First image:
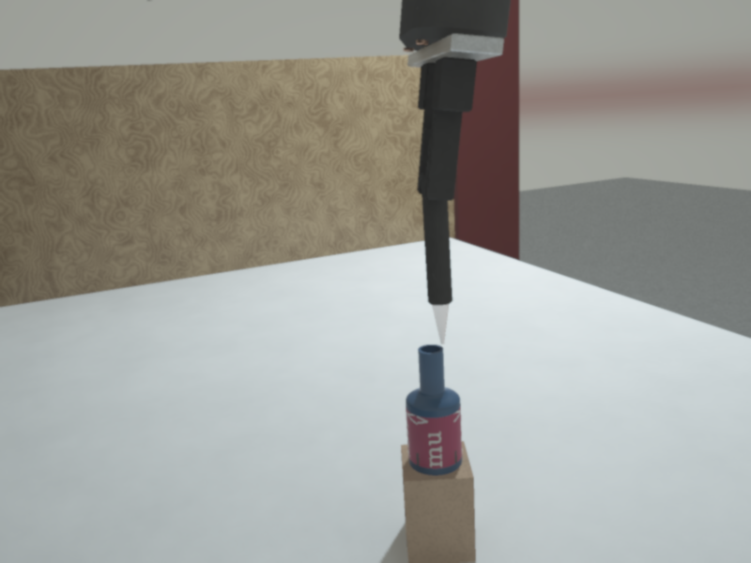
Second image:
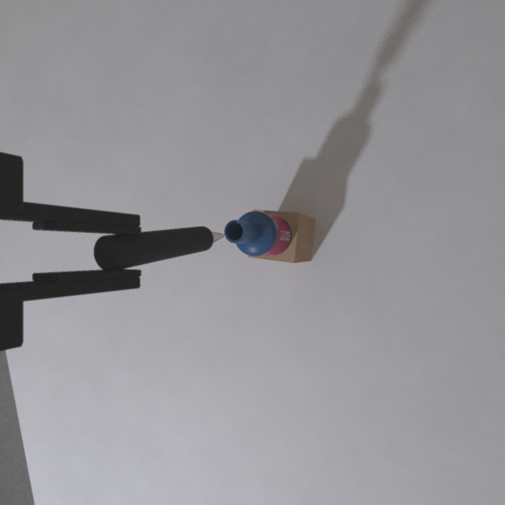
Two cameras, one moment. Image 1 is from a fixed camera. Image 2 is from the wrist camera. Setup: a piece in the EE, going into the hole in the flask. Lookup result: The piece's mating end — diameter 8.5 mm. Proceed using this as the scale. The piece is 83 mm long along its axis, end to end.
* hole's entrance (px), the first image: (430,349)
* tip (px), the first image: (442,343)
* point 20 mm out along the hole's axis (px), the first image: (429,309)
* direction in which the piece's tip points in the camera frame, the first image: [0.07, 0.98, 0.17]
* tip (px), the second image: (223,235)
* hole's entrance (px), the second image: (234,231)
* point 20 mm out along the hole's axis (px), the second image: (216,229)
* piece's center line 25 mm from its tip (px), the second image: (198,239)
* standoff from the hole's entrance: 1.1 mm
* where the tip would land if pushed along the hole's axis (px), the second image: (224,235)
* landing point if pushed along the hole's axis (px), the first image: (442,346)
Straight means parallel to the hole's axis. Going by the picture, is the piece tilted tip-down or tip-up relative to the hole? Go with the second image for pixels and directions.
tip-up
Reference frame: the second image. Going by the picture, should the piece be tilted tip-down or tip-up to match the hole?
tip-down
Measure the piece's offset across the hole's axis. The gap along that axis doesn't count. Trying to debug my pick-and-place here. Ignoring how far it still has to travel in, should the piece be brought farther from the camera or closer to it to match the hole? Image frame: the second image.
Closer
